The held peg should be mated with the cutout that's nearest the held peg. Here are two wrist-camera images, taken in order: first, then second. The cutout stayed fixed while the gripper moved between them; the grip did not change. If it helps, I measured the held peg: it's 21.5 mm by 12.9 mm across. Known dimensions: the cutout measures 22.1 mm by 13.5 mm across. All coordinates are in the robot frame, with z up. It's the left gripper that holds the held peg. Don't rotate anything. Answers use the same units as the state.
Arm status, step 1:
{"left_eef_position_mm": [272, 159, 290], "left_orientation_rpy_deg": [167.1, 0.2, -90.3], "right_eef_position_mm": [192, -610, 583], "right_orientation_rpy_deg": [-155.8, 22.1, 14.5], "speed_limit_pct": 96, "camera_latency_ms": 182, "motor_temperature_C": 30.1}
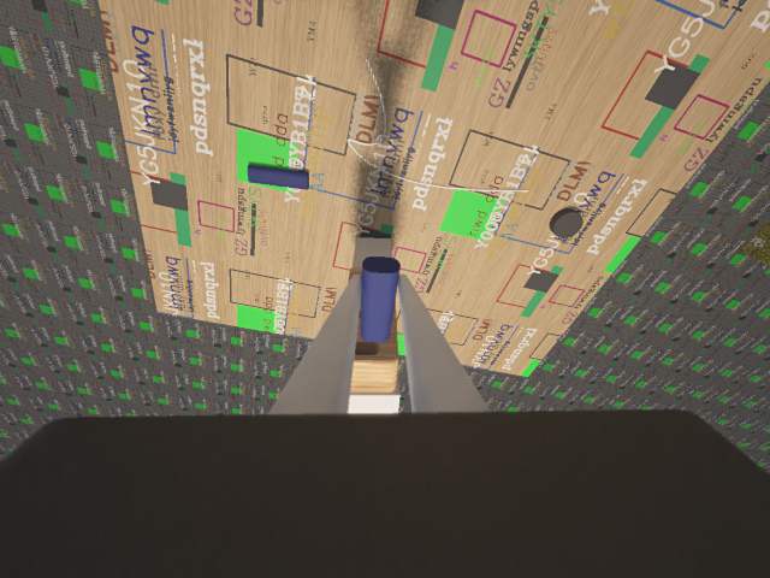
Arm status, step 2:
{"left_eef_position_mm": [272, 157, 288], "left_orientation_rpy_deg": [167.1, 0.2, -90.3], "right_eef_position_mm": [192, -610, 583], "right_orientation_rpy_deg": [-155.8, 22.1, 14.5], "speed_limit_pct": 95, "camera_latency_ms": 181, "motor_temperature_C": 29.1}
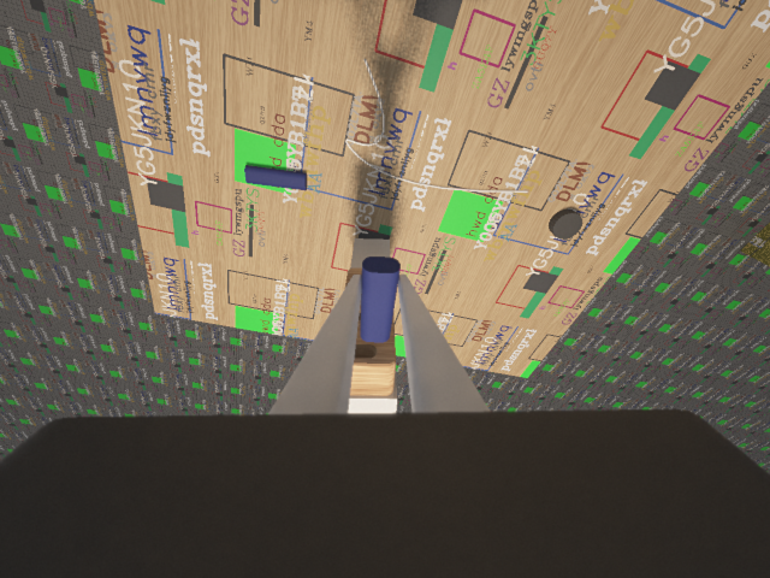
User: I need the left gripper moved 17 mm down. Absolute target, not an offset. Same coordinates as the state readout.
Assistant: [272, 157, 271]
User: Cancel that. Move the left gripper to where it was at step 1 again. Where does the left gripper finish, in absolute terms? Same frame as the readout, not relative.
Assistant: [272, 159, 290]
